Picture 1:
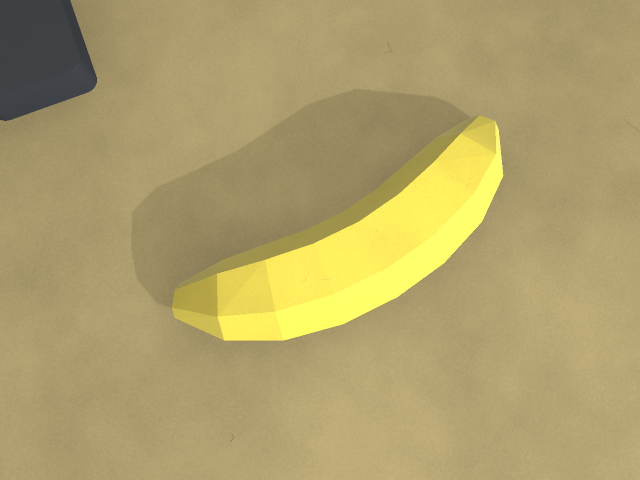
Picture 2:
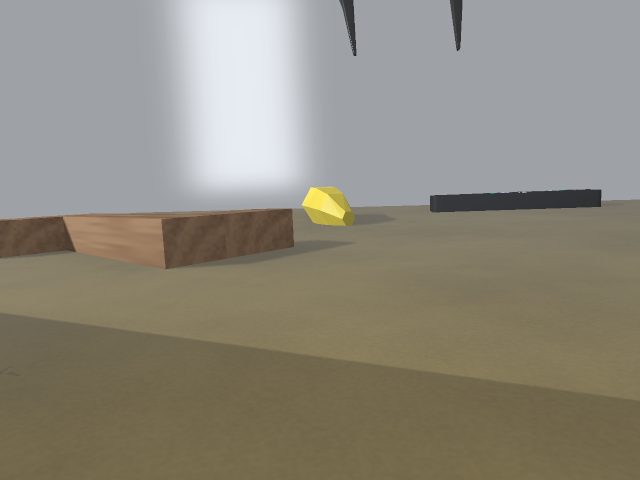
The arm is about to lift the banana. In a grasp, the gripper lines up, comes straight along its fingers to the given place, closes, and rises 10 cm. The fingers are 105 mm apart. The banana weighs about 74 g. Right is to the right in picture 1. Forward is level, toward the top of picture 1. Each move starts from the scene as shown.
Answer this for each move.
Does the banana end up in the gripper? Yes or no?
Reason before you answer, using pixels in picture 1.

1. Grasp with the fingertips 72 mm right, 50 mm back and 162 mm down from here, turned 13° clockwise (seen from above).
Open fingertips: (184, 159) and (266, 444)
Their height above the table: 5 mm
Way in: clear.
The fingers overlap it by 17 mm from their tips.
Width at the pads: 25 mm
Once gripped, the pads press on it about 10° from head-on.
Weight: about 74 g
Center of mass: (361, 242)
The pads can hold that.
Answer: Yes

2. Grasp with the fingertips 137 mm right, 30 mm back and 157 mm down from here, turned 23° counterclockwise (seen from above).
Open fingertips: (288, 151) and (537, 326)
Their height above the table: 11 mm
Way in: clear.
The fingers overlap it by 21 mm from their tips.
Width at the pads: 36 mm
Once gripped, the pads press on it about 15° from head-on.
Weight: about 74 g
Center of mass: (361, 242)
The pads can hold that.
Answer: Yes
